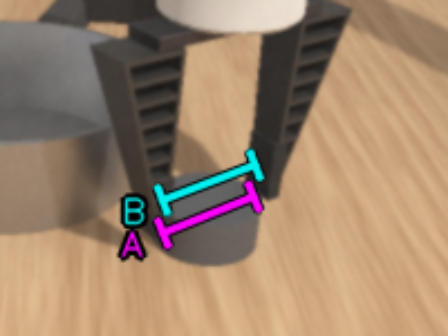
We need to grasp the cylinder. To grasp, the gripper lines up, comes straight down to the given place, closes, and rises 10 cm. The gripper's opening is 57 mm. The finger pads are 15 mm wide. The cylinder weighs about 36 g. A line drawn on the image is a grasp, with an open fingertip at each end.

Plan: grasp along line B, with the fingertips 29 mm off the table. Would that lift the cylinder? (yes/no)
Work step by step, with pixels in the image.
Open fingertips: [162, 200] and [255, 165]
Way in: clear.
Between the pads: nothing. They close 8 mm short of it.
Answer: no
